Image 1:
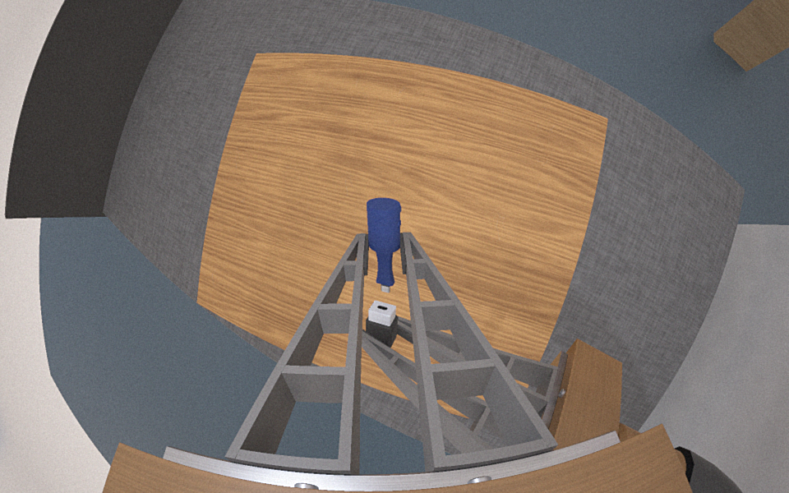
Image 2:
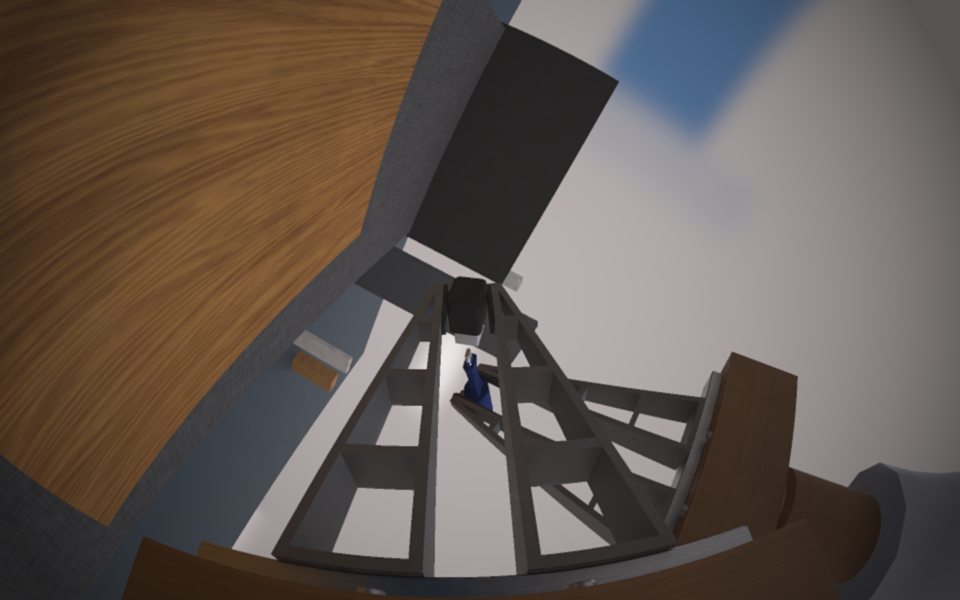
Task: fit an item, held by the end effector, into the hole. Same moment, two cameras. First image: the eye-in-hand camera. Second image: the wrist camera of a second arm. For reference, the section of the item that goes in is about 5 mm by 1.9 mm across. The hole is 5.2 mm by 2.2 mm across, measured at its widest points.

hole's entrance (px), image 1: [382, 307]
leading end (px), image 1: [385, 291]
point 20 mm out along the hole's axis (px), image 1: [383, 276]
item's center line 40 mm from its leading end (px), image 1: [383, 221]
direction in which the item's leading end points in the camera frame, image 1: [0.01, 0.83, 0.55]
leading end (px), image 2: [467, 352]
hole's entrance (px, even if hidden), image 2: [469, 334]
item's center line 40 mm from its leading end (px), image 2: [479, 402]
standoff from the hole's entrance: 10.6 mm
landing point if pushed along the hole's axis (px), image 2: [466, 335]
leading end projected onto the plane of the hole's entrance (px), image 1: [385, 306]
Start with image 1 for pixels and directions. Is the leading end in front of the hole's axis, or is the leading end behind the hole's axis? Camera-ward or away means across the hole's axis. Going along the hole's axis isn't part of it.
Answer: behind
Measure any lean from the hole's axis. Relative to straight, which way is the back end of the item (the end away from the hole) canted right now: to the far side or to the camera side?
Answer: Camera side
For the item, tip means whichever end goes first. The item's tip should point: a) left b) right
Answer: a
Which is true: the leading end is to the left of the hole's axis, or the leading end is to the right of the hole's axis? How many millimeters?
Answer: right, 1.4 mm
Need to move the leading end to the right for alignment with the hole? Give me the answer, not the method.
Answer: no
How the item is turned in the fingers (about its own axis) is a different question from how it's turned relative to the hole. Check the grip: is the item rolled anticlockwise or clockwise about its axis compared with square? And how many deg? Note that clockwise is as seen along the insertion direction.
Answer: clockwise, 23°
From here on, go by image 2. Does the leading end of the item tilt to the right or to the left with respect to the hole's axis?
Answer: left
